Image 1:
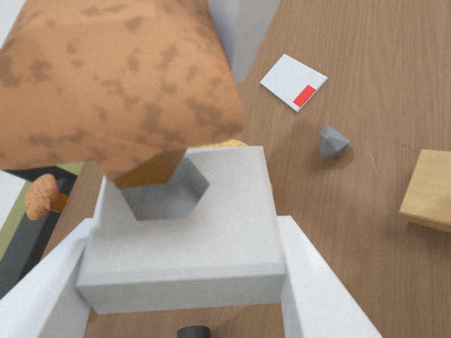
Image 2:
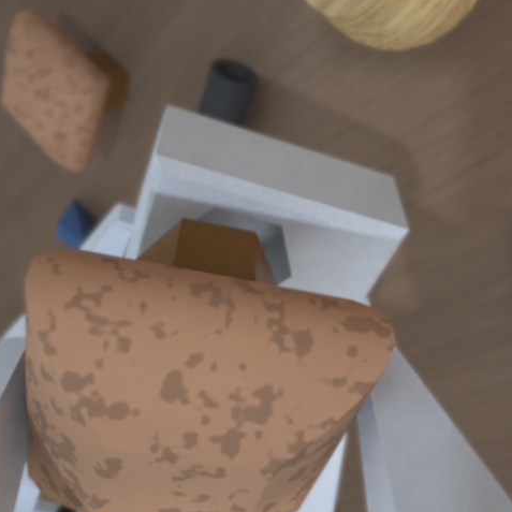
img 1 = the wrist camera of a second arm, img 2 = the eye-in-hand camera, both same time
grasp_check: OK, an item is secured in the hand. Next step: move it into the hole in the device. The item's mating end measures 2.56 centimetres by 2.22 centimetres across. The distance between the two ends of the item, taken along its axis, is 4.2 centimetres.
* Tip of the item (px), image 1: (143, 156)
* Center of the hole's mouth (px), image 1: (164, 186)
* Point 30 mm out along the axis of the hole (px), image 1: (146, 99)
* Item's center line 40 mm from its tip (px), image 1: (100, 11)
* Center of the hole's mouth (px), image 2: (229, 260)
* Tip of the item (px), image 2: (208, 267)
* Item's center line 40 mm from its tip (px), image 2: (182, 478)
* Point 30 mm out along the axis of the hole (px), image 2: (223, 384)
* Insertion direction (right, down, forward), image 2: [-0.03, -0.63, 0.77]
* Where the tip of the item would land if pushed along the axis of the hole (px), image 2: (210, 237)
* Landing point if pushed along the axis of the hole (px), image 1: (148, 176)
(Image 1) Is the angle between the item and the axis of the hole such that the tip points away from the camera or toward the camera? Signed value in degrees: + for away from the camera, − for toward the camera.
+2
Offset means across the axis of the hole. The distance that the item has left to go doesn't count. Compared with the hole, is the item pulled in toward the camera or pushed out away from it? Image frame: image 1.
Pushed out
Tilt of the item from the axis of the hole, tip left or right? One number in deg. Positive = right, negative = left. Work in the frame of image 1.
+1
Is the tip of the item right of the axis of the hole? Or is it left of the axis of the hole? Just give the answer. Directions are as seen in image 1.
Left
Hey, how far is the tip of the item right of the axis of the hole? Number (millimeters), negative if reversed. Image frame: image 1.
-4.0
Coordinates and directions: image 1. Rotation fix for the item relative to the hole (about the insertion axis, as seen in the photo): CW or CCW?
CW
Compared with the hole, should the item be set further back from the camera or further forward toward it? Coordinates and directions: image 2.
Further back
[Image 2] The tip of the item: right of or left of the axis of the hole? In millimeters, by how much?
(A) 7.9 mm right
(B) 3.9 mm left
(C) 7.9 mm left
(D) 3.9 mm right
B
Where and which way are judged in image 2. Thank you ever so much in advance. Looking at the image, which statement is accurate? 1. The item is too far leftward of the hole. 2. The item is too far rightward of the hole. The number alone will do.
1
